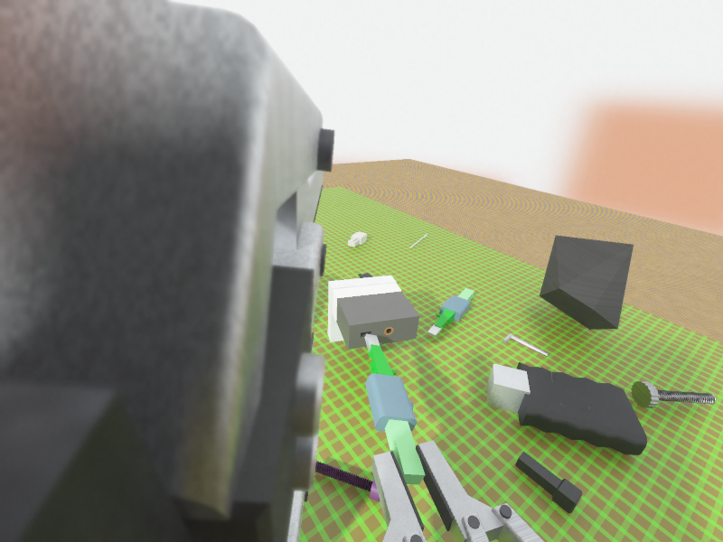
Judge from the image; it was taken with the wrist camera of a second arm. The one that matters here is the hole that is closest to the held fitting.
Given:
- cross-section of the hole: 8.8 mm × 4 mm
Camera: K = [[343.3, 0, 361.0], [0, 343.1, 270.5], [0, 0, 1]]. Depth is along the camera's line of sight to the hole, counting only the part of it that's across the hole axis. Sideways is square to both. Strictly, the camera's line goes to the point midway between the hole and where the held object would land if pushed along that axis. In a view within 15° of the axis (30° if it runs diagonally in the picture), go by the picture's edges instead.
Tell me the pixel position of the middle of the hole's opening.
(366, 334)
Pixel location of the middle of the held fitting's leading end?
(370, 336)
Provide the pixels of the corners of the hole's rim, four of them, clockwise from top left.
(360, 332), (372, 331), (371, 335), (360, 337)
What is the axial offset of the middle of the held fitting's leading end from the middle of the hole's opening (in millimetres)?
7 mm
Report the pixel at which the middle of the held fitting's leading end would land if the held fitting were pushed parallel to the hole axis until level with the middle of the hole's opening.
(367, 330)
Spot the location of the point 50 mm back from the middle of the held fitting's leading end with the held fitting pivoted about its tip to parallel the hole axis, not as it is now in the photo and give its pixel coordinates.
(397, 388)
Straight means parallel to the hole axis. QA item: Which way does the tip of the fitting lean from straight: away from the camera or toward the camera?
The tip leans 3° away from the camera.
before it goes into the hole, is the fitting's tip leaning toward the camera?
no
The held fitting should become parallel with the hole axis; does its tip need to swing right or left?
Left
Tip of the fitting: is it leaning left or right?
Right.
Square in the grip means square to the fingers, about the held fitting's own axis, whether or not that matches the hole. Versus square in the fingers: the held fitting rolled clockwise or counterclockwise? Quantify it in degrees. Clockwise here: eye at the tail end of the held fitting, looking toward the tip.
Unclear from this view: somewhere between 23° clockwise and 6° counterclockwise. I'd look again from closer, or from another side.
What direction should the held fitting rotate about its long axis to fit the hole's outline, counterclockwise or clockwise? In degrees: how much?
Unclear from this view: somewhere between 3° counterclockwise and 31° counterclockwise. I'd look again from closer, or from another side.
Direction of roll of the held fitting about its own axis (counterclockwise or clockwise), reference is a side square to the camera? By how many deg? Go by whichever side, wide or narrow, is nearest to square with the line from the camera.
Can't tell exactly from this view: somewhere between 47° clockwise and 19° clockwise. A closer look or another angle would help.
